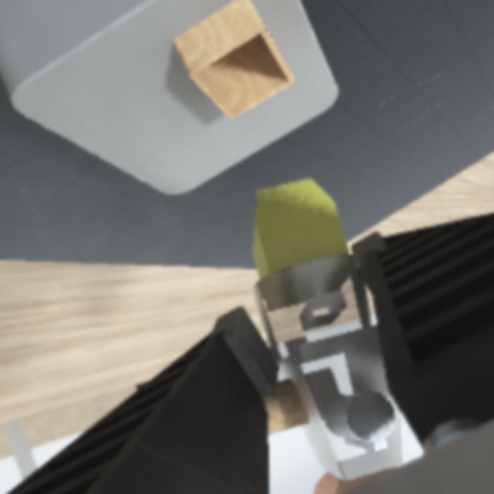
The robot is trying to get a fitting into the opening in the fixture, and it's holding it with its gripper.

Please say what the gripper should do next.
Swing the fitting's tail end 11 degrees right, pivoting on its leading end. Roll it 20 degrees counterclockwise, as seen from its tail end. Shift the fitting 5.2 mm right and 4.2 mm away from the camera. Then guide it straight in.
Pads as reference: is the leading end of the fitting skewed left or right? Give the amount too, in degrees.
11 degrees right
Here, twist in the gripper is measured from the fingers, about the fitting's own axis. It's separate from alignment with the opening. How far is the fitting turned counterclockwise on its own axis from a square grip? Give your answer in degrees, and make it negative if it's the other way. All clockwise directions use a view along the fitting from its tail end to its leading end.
-20
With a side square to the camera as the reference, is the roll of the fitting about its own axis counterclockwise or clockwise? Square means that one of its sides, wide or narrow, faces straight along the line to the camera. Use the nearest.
clockwise
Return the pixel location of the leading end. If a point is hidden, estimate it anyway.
x=281, y=198
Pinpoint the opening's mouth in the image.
x=245, y=77
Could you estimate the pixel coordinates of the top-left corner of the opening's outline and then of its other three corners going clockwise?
x=195, y=73, x=260, y=32, x=289, y=81, x=233, y=115
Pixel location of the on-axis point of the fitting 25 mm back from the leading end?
x=314, y=315
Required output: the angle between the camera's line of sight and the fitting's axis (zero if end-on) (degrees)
72
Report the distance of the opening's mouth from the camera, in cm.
14.4 cm
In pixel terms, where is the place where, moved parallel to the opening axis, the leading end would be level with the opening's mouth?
x=220, y=80
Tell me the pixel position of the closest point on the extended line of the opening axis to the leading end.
x=306, y=193
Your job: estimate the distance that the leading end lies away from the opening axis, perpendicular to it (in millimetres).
6.7
